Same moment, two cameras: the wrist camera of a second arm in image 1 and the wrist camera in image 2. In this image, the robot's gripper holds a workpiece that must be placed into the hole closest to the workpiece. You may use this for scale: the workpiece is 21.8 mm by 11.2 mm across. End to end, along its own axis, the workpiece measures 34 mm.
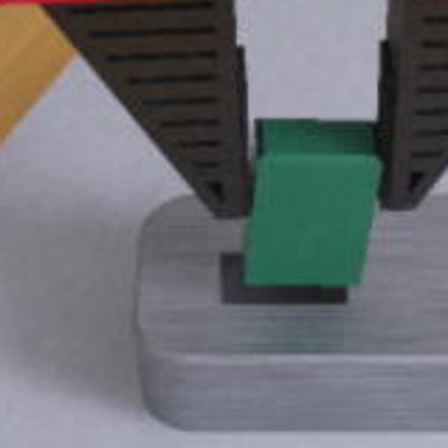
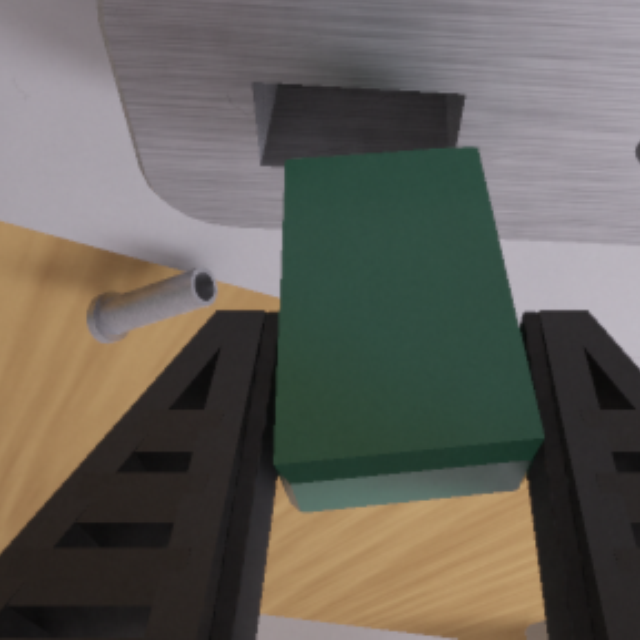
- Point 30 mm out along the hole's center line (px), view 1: (281, 158)
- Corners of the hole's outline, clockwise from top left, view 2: (251, 81), (466, 93), (451, 175), (260, 166)
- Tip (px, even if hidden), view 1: (300, 267)
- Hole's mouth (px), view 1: (283, 277)

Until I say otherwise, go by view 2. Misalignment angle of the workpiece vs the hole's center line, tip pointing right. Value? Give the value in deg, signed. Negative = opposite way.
-6

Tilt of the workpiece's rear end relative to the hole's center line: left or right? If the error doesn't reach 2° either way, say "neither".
Right

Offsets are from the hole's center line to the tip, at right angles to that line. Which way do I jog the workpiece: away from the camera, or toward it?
toward

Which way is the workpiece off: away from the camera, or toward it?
away
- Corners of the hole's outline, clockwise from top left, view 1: (220, 252), (347, 252), (348, 304), (218, 304)
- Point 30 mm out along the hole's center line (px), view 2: (341, 363)

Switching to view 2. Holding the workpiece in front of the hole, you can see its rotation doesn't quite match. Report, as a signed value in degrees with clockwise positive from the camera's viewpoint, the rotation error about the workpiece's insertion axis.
-4 degrees

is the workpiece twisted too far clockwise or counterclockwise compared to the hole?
counterclockwise
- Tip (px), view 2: (382, 176)
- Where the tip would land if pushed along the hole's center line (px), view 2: (383, 145)
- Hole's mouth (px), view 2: (358, 131)

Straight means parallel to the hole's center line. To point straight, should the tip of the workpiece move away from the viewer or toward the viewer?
away

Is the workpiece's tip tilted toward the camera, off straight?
Yes.
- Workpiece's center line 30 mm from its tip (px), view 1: (316, 152)
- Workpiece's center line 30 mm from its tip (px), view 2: (407, 439)
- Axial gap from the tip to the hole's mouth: 0.5 cm
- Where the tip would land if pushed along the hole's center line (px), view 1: (300, 286)
